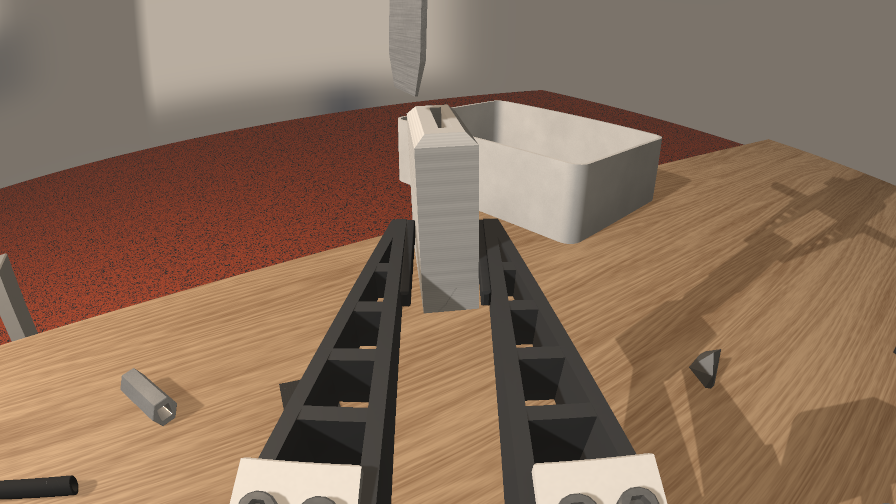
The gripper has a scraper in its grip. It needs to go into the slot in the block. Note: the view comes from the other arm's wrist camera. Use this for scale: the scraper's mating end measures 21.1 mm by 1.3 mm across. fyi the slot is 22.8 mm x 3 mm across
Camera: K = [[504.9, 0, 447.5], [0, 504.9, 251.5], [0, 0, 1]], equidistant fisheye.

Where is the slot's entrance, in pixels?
(439, 116)
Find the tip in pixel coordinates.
(405, 91)
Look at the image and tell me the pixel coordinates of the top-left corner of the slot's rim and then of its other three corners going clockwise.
(429, 107), (441, 107), (452, 127), (438, 128)
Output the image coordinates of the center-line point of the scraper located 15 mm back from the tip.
(406, 24)
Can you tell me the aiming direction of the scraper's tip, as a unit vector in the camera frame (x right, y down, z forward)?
[-0.03, 0.89, 0.46]
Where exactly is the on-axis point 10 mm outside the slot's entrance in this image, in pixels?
(438, 73)
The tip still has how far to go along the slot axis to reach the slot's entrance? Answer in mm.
6.2 mm
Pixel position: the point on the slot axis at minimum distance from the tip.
(438, 89)
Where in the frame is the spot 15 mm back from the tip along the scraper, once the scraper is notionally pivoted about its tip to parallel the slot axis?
(402, 24)
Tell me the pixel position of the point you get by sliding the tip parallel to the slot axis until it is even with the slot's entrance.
(406, 118)
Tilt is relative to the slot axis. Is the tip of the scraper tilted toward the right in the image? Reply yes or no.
no
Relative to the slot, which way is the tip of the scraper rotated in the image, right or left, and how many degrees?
Left, 3 degrees
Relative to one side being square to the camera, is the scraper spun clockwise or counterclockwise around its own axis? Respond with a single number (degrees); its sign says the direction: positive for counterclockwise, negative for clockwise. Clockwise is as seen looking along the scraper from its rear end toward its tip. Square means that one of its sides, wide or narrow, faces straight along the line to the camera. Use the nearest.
+19
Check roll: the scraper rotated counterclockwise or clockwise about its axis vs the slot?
Counterclockwise
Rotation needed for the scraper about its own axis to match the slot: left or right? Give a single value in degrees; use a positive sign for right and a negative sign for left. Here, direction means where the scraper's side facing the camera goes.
-17
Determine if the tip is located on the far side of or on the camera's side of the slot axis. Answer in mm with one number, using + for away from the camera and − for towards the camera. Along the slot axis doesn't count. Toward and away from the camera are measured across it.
-0.3
